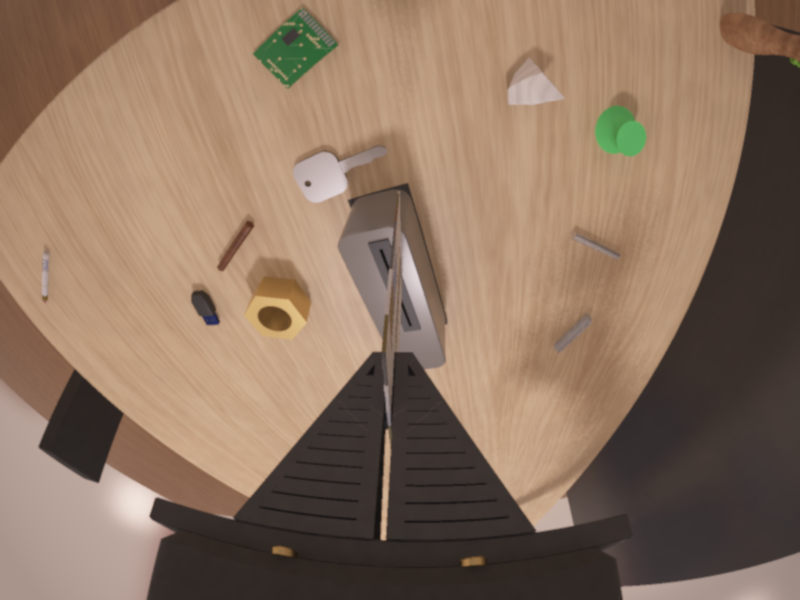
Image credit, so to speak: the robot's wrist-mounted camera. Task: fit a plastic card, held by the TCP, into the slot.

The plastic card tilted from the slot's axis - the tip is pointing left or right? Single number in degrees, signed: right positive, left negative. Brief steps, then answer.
Tip at [399, 247]
50 mm back along its center line: [394, 326]
If it were straight, that would be at [388, 334]
The difference has a component of 5.2 px right
At about 3.01 px/mm, that's 5.2 / 3.01 = 1.7 mm
Its rear end leans asin(1.7 / 50) = 2° that way, so its tip points left
Answer: -2
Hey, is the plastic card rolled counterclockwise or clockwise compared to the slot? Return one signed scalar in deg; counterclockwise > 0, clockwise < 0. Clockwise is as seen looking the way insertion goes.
-15
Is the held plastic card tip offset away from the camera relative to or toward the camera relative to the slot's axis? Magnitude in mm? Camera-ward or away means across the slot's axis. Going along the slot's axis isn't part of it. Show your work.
Tip at [399, 247], slot at [397, 291]
Gap along the axis ≈ 5.3 mm
Pushed straight in, it lands at [400, 241]
Its miss has a component of 50.1 px toward the camera
Scale that way ≈ 1.61 px/mm
Offset = 50.1 / 1.61 = 31.1 mm
Answer: Toward, 31.1 mm
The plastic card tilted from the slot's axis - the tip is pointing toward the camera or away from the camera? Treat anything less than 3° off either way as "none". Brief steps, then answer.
Tip at [399, 247]
50 mm back along its center line: [394, 326]
If it were straight, that would be at [388, 334]
The difference has a component of 8.3 px toward the camera
At about 1.96 px/mm, that's 8.3 / 1.96 = 4.2 mm
Its rear end leans asin(4.2 / 50) = 5° that way, so its tip points away from the camera
Answer: Away
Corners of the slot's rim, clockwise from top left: [379, 250], [382, 249], [412, 325], [409, 325]
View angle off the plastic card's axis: 31°
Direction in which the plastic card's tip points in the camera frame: [0.02, -0.64, 0.77]
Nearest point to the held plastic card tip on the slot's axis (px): [396, 298]
